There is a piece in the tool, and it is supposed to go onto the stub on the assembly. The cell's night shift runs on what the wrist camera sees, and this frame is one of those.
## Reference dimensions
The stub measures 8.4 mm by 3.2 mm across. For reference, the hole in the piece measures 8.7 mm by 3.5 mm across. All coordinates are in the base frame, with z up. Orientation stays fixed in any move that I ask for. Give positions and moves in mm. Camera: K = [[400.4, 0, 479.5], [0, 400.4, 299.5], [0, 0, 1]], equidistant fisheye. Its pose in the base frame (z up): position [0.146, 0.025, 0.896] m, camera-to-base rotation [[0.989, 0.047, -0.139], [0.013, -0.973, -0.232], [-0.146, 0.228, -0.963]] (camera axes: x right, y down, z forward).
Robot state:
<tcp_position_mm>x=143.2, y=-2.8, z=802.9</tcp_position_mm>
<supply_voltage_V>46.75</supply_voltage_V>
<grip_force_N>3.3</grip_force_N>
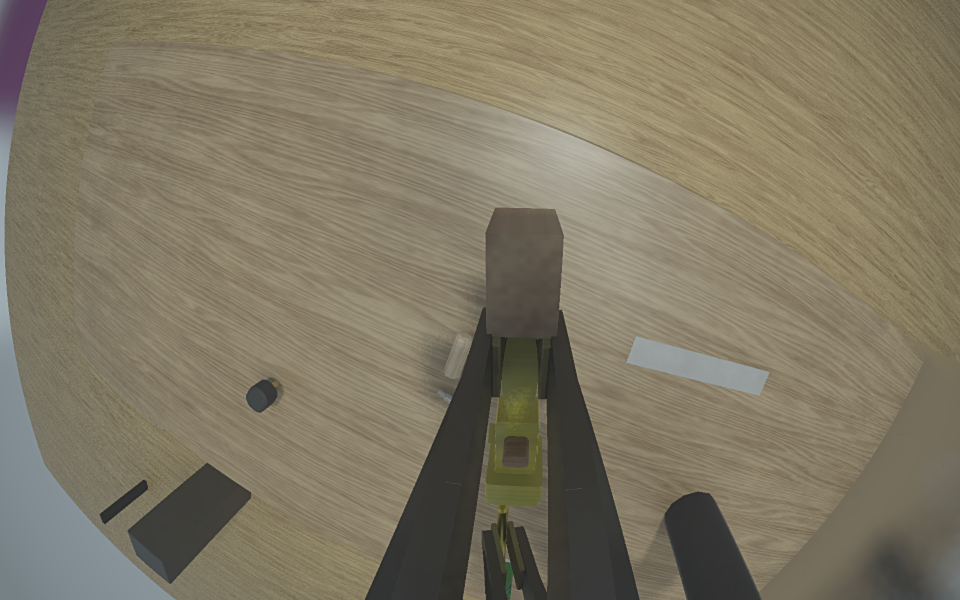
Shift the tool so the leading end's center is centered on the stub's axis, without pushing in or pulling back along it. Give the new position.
x=140.3, y=-2.8, z=802.9
